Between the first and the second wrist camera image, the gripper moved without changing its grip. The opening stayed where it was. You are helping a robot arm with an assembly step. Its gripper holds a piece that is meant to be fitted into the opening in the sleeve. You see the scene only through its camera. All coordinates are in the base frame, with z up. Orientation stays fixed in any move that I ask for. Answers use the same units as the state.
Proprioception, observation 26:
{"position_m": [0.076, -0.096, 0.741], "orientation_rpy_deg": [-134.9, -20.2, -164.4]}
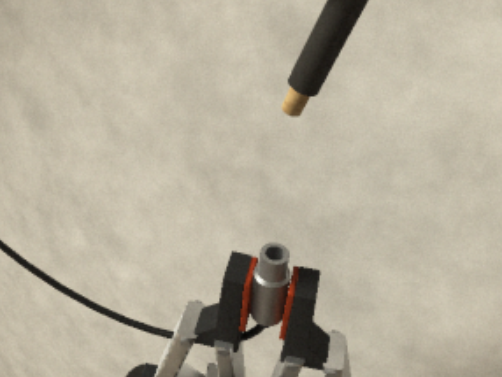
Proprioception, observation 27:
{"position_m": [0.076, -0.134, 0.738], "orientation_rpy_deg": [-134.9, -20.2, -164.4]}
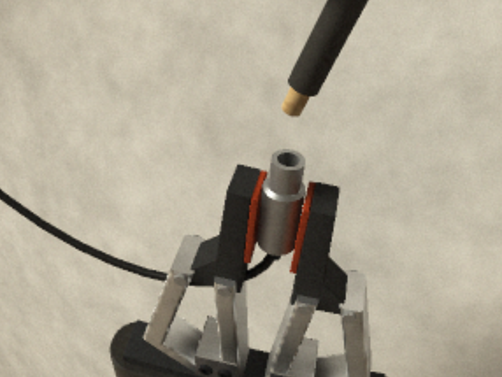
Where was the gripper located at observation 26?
[0.076, -0.096, 0.741]
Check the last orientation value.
[-134.9, -20.2, -164.4]
